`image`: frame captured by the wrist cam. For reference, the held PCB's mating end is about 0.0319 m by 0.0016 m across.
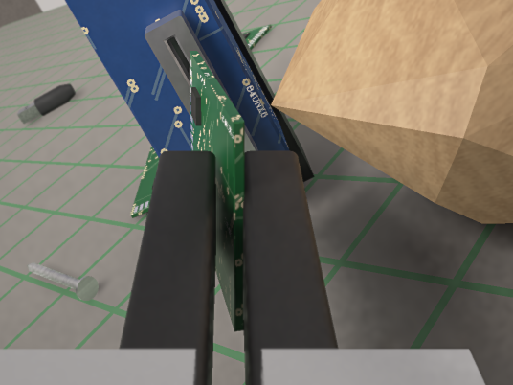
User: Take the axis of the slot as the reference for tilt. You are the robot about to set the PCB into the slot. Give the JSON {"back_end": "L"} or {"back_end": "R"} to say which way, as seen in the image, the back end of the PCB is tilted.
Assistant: {"back_end": "R"}

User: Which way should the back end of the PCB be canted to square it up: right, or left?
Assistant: It should be canted left.

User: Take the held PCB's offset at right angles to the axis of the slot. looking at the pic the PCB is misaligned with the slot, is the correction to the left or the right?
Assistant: to the right

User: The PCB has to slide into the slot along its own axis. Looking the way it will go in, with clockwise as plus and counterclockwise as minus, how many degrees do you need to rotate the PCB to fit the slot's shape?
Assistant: -27°

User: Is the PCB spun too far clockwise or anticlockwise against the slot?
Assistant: clockwise

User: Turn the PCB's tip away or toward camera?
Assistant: toward

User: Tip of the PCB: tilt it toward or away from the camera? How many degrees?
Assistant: Toward, 4°

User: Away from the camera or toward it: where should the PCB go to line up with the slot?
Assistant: Toward it

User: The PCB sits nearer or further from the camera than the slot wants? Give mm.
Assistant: Further, 1.0 mm.

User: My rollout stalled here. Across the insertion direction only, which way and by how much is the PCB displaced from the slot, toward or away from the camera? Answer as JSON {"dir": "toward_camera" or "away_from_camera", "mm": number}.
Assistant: {"dir": "away_from_camera", "mm": 1.0}
